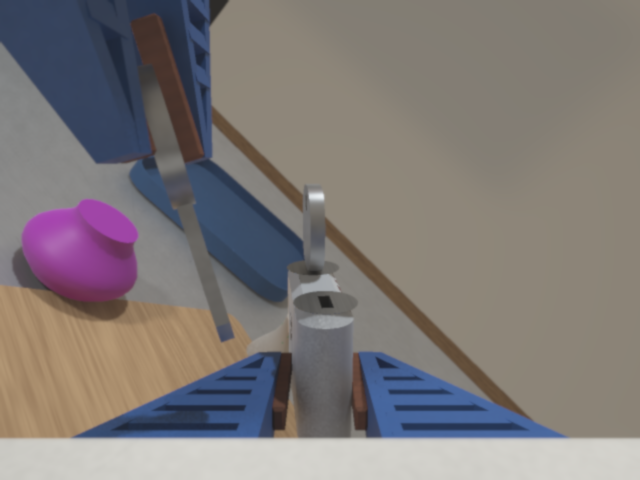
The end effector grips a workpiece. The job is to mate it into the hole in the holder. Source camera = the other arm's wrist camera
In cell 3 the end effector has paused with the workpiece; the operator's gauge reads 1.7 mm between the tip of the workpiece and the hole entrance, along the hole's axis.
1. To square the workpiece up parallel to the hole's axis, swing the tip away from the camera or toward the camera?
Away
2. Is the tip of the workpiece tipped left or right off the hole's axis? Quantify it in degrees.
Right, 16°
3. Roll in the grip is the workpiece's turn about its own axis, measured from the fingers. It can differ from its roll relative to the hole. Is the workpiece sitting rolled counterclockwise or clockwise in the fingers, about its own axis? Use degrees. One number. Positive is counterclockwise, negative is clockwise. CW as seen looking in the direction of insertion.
18
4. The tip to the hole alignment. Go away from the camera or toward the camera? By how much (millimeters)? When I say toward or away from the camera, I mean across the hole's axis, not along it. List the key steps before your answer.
Tip at (227, 338), hole at (325, 301)
Gap along the axis ≈ 1.7 mm
Pushed straight in, it lands at (228, 349)
Its miss has a component of 43.9 px toward the camera
Scale that way ≈ 2.35 px/mm
Offset = 43.9 / 2.35 = 18.7 mm
=> Away, 18.7 mm
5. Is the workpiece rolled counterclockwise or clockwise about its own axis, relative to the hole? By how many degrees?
Counterclockwise, 10°
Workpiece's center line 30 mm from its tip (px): (163, 141)
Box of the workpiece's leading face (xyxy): [220, 334, 235, 342]
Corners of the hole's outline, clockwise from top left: (317, 296), (329, 295), (334, 308), (321, 308)
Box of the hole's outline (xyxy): [317, 295, 334, 308]
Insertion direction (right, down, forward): [0.00, 0.97, 0.23]
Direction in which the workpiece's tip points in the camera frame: [0.27, 0.95, 0.13]
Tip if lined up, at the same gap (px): (325, 293)
